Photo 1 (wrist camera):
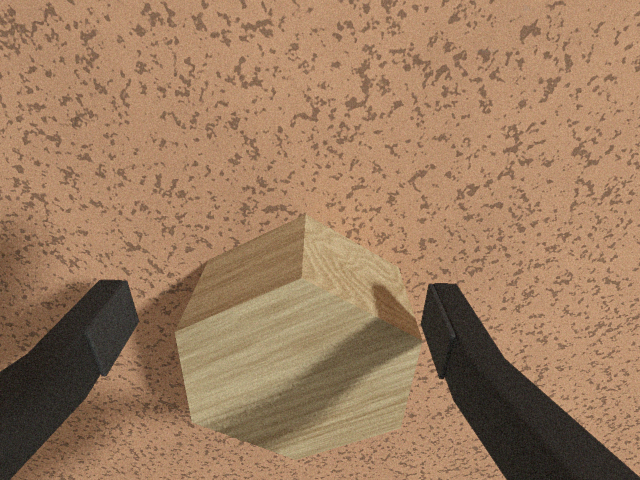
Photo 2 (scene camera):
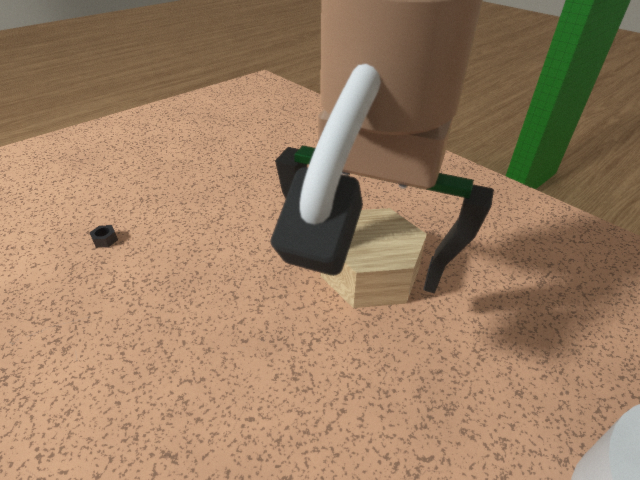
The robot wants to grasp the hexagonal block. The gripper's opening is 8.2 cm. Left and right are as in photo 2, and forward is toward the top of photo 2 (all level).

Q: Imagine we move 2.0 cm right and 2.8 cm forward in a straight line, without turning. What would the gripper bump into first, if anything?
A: The hexagonal block
